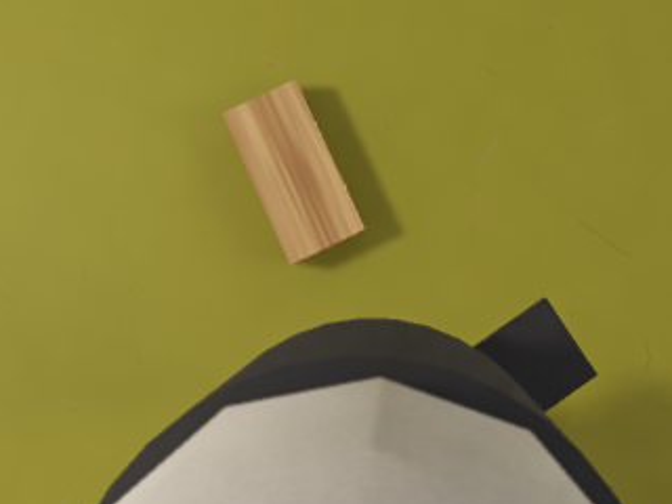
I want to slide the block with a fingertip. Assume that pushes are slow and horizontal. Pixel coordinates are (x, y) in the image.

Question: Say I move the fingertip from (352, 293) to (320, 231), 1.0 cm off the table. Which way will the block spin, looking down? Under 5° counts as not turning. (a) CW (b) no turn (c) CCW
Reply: b

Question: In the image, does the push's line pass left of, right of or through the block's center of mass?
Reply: Through it
